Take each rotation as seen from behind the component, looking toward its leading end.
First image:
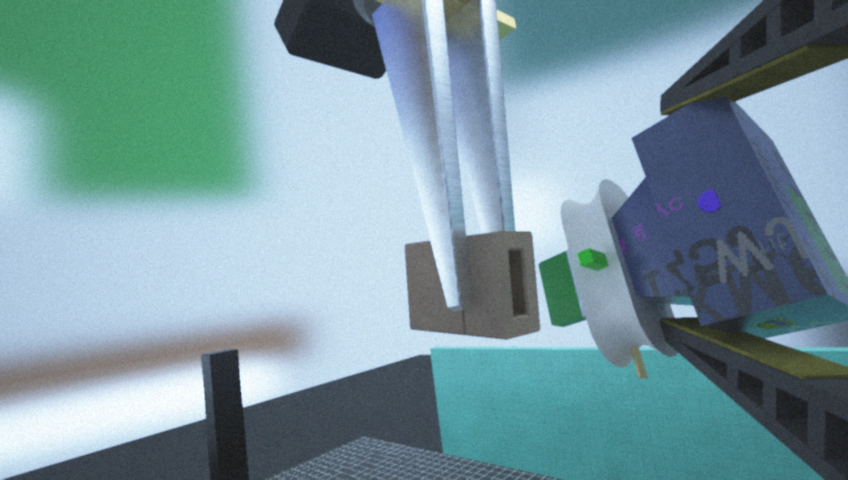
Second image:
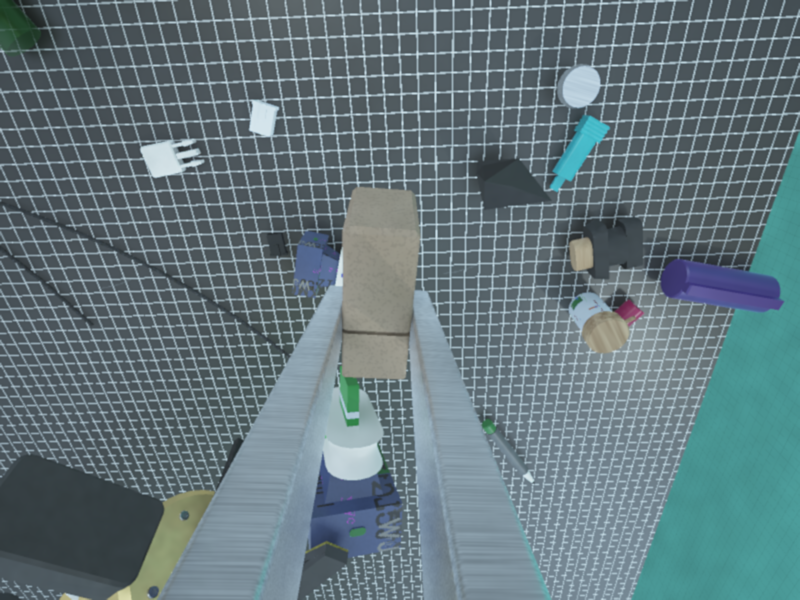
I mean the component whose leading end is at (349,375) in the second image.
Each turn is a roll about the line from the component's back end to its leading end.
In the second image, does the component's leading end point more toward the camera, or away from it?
Toward
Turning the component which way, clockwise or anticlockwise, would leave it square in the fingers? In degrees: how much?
Anticlockwise, 16 degrees
